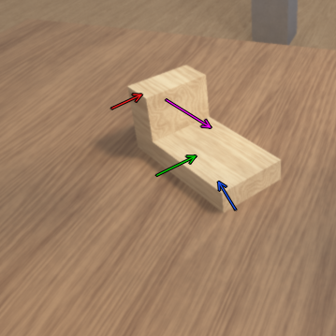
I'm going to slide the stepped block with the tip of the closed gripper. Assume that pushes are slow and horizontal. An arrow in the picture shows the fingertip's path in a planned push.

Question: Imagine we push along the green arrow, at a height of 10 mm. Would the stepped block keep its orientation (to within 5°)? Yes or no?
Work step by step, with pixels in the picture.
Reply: The push goes from [156, 175] to [195, 156].
In the picture, it goes mostly right.
The center of mass is at [192, 135]. Projected to the push's height, it's at [193, 144].
The push's line passes below the center of mass.
Pushing right, below the center of mass, turns it counterclockwise.
Answer: No
